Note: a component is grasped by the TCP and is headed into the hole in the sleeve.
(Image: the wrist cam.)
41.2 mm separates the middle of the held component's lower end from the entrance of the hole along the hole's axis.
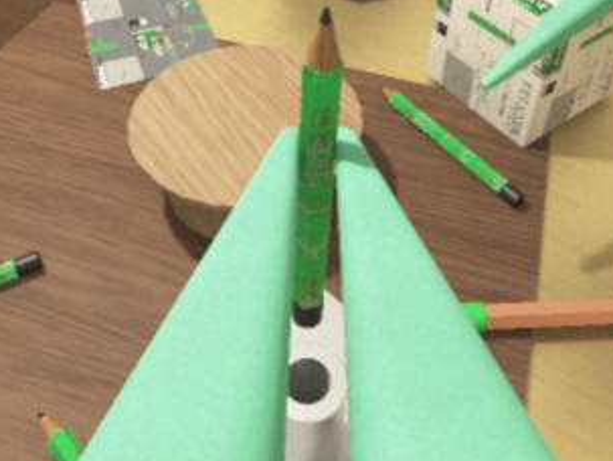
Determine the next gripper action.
Shift the component 3.0 mm away from the camera. Then guide it straight in.
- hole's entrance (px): [307, 380]
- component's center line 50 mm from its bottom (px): [314, 195]
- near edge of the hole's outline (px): [306, 404]
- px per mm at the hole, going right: 3.2
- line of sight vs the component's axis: 31°
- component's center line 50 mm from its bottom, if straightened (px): [309, 195]
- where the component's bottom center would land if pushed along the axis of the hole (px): [305, 390]
